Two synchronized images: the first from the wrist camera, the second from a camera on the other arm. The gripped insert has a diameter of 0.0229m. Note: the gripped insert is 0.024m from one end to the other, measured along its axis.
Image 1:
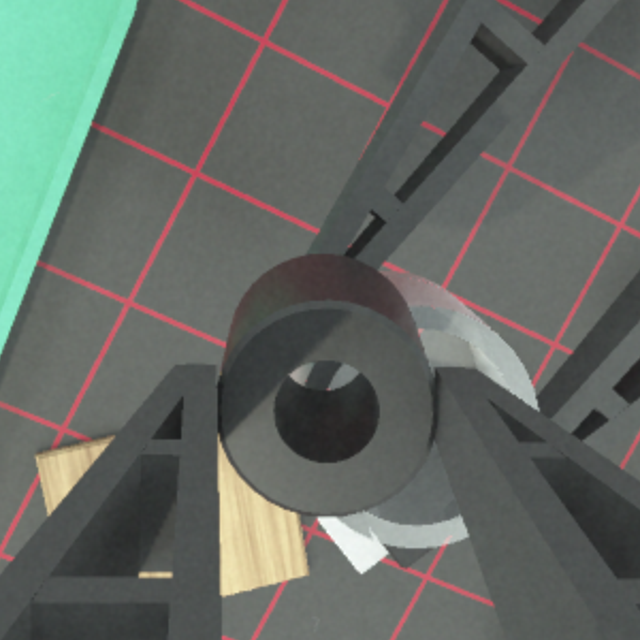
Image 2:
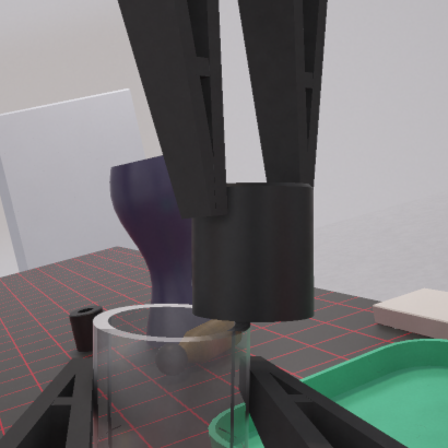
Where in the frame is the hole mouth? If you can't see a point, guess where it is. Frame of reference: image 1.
(418, 427)
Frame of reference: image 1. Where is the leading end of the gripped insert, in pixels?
(322, 346)
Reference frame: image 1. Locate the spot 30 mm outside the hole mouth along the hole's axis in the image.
(464, 506)
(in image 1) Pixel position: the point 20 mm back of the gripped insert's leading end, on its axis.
(325, 398)
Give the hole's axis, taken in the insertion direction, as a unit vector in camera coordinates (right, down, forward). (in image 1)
[-0.03, -0.03, 1.00]
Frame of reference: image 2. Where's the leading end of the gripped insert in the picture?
(252, 313)
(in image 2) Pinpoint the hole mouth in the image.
(171, 320)
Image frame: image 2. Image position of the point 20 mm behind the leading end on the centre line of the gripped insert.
(251, 209)
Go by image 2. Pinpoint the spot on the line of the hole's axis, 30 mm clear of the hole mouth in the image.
(172, 162)
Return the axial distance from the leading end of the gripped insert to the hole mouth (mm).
1.3 mm
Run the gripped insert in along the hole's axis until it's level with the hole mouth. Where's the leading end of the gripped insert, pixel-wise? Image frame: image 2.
(251, 319)
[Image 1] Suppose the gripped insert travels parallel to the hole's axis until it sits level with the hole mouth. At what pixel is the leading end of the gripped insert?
(322, 344)
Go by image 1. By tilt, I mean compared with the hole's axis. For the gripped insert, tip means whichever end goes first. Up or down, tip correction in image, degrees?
Down 4°
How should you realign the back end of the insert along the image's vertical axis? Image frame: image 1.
Tilt it up
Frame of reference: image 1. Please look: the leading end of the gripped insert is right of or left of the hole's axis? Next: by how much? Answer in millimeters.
Left, 11.8 mm
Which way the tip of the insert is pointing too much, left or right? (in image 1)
It points too much to the right.
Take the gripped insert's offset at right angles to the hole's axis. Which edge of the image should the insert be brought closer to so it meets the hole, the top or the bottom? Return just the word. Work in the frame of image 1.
bottom
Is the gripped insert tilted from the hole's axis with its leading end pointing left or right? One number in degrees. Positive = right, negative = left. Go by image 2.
1
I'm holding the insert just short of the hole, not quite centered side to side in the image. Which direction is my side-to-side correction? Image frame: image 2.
Leftward.
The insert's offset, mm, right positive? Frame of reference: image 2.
15.3 mm
